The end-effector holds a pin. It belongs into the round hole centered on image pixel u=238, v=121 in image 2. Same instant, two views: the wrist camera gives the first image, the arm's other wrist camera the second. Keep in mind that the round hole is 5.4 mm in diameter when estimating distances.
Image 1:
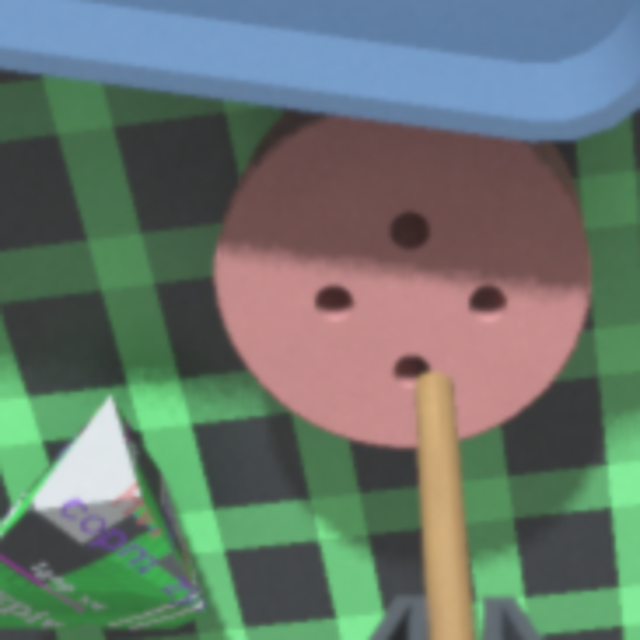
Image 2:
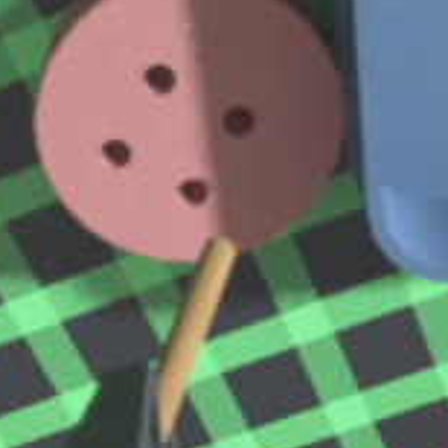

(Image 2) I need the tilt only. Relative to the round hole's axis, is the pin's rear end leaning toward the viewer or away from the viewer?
Away

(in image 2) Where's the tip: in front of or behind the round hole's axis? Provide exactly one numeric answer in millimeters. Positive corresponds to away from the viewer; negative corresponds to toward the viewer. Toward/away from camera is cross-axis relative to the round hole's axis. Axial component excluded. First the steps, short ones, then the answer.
Image 2: tip at (220, 247), round hole at (238, 121)
Image 1: tip at (433, 382), round hole at (409, 231)
Let g be the gap along the axis, d the offset away from image 2's camera, and s the offset to the right in image 2
s ≈ -5.3 mm
In image 2 it looks 17.0 mm out along the axis: 0.4 g + 0.92 d + 0.03 s = 17.0
In image 1 it looks 4.4 mm across the axis (right is positive): 1.0 d + 0.02 s = 4.4
Solving: g = 32.5 mm, d = 4.5 mm
Final answer: 4.5

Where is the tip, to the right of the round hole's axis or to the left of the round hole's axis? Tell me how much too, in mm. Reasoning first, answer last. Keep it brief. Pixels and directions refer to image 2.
Tip at (220, 247), round hole at (238, 121)
Gap along the axis ≈ 32.7 mm
Pushed straight in, it lands at (209, 150)
Its miss has a component of 32.6 px to the left
Scale that way ≈ 6.12 px/mm
Offset = 32.6 / 6.12 = 5.3 mm
Final answer: 5.3 mm left

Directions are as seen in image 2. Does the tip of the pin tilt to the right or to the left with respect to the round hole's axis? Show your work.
Tip at (220, 247)
30 mm back along its center line: (163, 393)
If it were straight, that would be at (233, 370)
The difference has a component of 73.6 px to the left
At about 8.31 px/mm, that's 73.6 / 8.31 = 8.9 mm
Its rear end leans asin(8.9 / 30) = 17° that way, so its tip points to the right
Final answer: Right

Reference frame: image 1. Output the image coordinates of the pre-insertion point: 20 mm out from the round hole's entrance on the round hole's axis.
(404, 291)

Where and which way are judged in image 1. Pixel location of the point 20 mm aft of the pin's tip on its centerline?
(443, 517)

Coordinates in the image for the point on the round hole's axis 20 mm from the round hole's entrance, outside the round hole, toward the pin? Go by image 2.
(247, 174)

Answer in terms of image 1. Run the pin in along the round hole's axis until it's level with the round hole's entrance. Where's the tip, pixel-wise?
(438, 271)
